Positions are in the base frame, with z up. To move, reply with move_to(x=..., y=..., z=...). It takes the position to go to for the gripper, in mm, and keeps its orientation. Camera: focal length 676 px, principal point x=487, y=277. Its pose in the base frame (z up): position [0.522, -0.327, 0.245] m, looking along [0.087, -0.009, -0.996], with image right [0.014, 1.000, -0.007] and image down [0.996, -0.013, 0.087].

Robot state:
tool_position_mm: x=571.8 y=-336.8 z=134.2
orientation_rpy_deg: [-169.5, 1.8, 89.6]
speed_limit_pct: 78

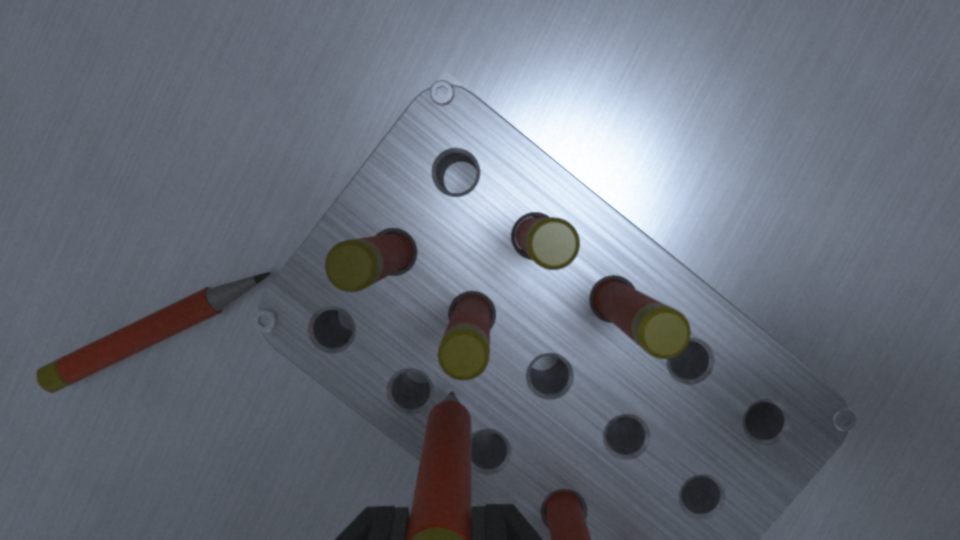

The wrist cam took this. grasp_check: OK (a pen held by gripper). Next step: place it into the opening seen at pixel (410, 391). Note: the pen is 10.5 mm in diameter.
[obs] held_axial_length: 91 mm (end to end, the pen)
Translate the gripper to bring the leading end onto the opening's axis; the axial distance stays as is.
move_to(x=573.8, y=-349.5, z=134.2)
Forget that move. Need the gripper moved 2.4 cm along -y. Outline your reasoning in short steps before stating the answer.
Now at x=571.8 y=-336.8 z=134.2
Move by x=0.0 y=-24.0 z=0.0
x: 571.8 + 0.0 = 571.8
y: -336.8 - 24.0 = -360.8
z: 134.2 + 0.0 = 134.2
Answer: move_to(x=571.8, y=-360.8, z=134.2)
